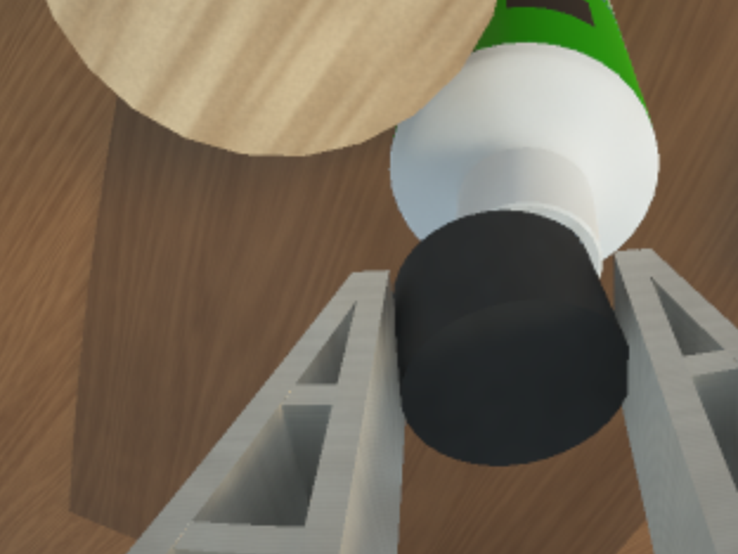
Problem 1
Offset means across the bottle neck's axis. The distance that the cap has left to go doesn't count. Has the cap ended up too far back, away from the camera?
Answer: No

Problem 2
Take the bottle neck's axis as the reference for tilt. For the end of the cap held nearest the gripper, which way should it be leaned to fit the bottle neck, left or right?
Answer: left

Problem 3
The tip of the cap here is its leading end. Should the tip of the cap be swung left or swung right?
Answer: It should be swung right.

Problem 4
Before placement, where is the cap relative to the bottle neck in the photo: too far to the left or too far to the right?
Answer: It's too far to the left.
